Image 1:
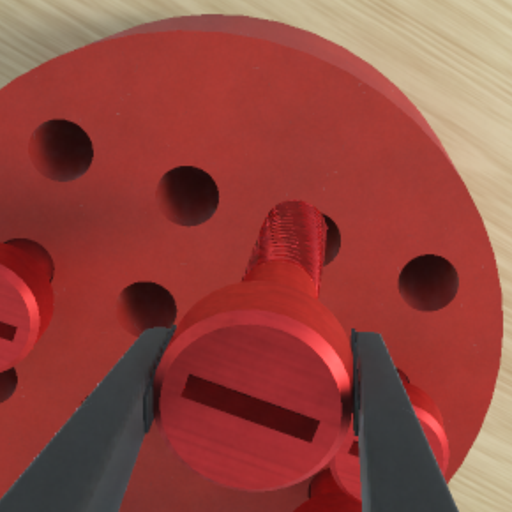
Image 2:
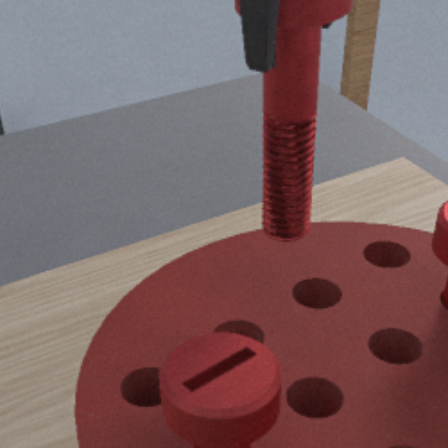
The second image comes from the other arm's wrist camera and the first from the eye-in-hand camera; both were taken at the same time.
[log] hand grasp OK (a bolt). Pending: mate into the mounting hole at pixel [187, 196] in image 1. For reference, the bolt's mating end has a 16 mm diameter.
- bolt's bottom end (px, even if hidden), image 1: [295, 229]
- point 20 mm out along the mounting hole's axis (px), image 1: [174, 219]
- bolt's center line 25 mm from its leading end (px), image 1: [285, 267]
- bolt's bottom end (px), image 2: [286, 228]
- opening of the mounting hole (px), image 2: [237, 336]
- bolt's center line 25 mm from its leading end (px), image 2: [288, 159]
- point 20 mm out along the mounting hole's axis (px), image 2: [238, 287]
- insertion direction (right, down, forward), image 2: [0.02, 0.72, 0.70]
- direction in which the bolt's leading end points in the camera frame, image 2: [0.04, 0.69, 0.72]
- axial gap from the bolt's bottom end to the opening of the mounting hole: 24.3 mm
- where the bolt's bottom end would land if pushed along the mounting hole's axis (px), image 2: [282, 287]
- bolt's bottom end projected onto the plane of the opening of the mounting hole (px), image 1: [298, 200]
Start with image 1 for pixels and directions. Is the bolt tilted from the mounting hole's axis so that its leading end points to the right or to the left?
right
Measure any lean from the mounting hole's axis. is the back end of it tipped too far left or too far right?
left
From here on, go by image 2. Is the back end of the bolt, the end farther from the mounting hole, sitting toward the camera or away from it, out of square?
Toward the camera
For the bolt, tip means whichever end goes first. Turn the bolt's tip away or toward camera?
toward
